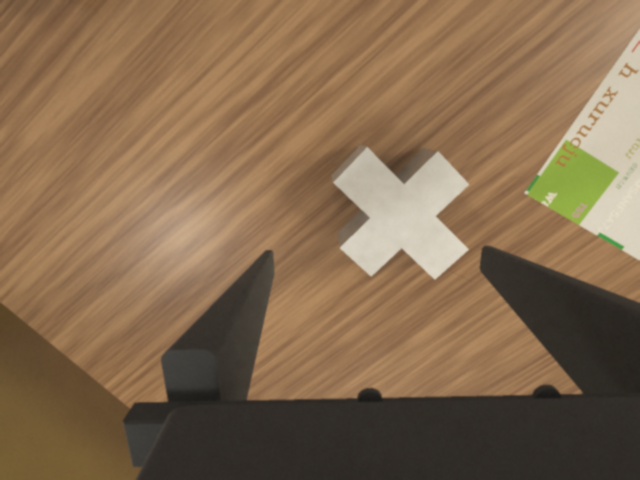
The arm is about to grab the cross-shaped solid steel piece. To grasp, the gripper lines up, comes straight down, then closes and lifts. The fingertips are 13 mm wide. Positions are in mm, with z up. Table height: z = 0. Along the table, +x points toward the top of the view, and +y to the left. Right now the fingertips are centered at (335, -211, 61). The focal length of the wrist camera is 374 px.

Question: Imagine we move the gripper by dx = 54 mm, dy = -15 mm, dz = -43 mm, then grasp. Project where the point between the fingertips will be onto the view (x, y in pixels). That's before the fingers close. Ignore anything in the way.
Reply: (399, 135)

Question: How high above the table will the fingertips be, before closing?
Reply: 18 mm

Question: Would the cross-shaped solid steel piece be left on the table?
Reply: Yes

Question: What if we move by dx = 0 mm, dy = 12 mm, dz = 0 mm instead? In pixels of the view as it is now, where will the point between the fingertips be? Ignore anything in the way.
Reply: (351, 260)

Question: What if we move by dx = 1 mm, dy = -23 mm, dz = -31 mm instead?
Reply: (410, 238)
